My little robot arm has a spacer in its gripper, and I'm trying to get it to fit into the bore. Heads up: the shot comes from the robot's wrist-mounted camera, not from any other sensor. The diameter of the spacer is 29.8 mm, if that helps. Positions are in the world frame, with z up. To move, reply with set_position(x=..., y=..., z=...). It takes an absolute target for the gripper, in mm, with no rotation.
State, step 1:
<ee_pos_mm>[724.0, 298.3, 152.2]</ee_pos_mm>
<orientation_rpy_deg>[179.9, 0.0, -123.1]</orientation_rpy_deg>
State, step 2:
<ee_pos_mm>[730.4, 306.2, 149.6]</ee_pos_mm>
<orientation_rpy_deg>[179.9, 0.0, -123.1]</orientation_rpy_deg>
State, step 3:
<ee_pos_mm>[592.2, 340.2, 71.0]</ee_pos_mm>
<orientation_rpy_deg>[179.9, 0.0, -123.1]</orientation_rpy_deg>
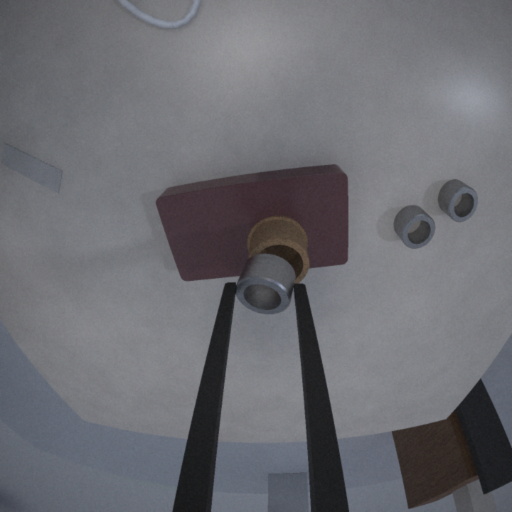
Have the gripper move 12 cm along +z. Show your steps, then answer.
Now at [592.2, 340.2, 71.0]
Move by [0.0, 0.0, 120.0]
x: 592.2 + 0.0 = 592.2
y: 340.2 + 0.0 = 340.2
z: 71.0 + 120.0 = 191.0
=> set_position(x=592.2, y=340.2, z=191.0)
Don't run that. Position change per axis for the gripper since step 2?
[-138.2, 34.0, -78.6]
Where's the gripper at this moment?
[592.2, 340.2, 71.0]
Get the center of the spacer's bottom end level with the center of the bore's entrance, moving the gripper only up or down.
set_position(x=592.2, y=340.2, z=57.2)
